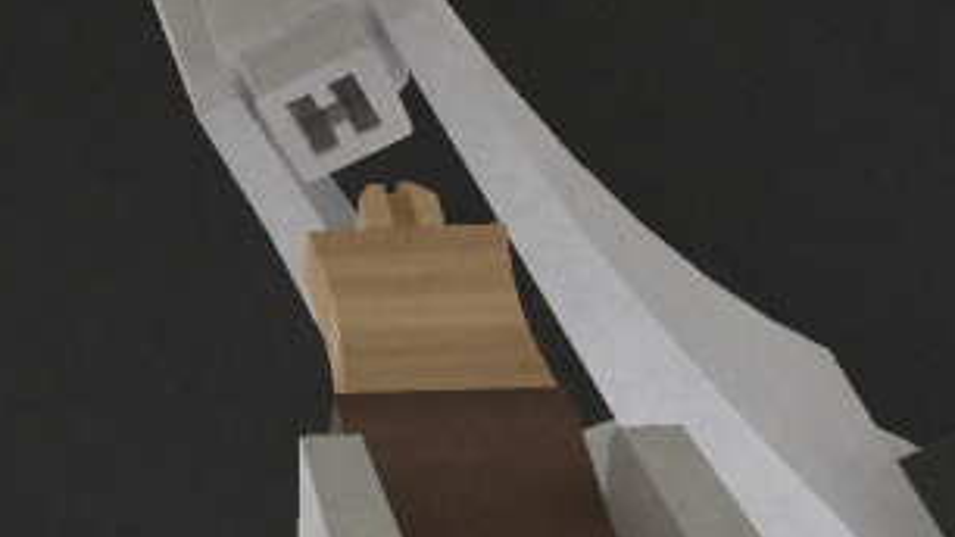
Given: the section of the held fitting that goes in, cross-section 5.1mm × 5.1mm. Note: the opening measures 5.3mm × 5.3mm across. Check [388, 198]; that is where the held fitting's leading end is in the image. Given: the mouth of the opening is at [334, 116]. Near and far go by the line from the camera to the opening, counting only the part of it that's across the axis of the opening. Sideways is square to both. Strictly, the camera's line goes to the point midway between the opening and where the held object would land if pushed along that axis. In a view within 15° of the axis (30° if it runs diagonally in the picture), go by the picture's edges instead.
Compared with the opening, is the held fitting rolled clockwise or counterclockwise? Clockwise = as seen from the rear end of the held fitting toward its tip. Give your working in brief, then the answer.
Across its tip, its midline runs from [366, 199] to [410, 198]
Matched to the opening, that would run from [367, 206] to [408, 191]
So it's rolled about 28° clockwise
=> Clockwise

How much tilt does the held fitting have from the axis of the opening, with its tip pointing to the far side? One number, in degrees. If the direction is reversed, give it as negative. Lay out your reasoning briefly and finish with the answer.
Tip at [388, 198]
20 mm back along its center line: [451, 434]
If it were straight, that would be at [469, 394]
The difference has a component of 35.7 px to the far side
At about 12.16 px/mm, that's 35.7 / 12.16 = 2.9 mm
Its rear end leans asin(2.9 / 20) = 8° that way, so its tip points to the near side
=> -8

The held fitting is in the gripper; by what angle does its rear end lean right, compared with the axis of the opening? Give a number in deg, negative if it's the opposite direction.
-6

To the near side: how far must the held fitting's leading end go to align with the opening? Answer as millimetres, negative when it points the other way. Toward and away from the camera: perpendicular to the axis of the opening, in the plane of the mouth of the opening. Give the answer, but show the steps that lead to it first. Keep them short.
Tip at [388, 198], opening at [334, 116]
Gap along the axis ≈ 11.6 mm
Pushed straight in, it lands at [348, 103]
Its miss has a component of 7.7 px to the near side
Scale that way ≈ 11.13 px/mm
Offset = 7.7 / 11.13 = 0.7 mm
=> -0.7
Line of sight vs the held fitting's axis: 48 degrees
